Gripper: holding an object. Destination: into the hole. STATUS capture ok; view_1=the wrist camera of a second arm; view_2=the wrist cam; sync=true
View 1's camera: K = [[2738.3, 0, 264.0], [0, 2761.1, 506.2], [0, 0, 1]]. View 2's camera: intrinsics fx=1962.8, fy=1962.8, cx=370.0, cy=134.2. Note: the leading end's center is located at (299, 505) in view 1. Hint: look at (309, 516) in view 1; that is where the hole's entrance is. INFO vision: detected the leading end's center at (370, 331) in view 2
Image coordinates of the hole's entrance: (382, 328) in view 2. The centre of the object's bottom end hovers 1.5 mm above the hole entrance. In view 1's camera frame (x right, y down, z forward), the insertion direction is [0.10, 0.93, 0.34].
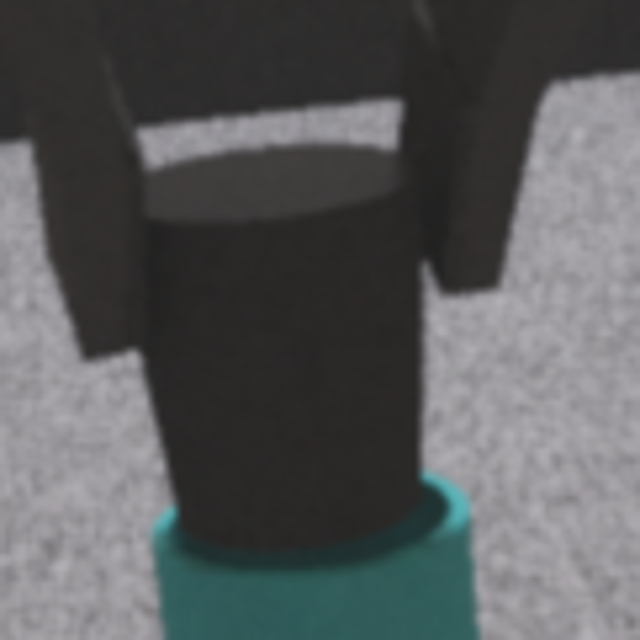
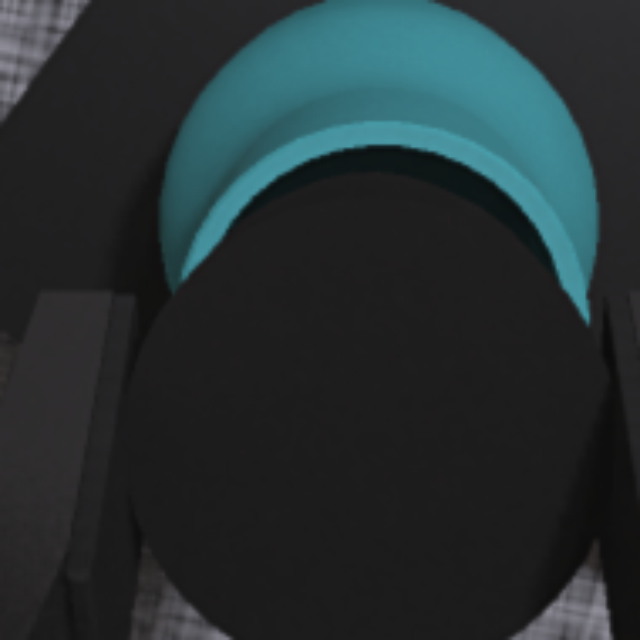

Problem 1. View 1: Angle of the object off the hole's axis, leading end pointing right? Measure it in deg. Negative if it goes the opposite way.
0
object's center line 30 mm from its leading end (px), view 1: (272, 248)
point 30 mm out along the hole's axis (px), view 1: (283, 260)
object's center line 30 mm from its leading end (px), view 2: (370, 415)
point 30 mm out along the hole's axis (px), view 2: (384, 410)
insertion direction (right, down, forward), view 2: [0.00, -0.10, 0.99]
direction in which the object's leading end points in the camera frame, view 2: [0.00, -0.10, 0.99]
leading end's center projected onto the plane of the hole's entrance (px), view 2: (370, 327)
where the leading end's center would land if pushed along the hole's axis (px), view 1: (300, 518)
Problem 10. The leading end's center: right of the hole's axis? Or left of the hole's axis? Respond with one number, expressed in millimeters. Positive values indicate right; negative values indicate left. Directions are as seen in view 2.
-1
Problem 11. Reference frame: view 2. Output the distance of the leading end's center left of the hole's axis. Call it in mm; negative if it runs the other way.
1
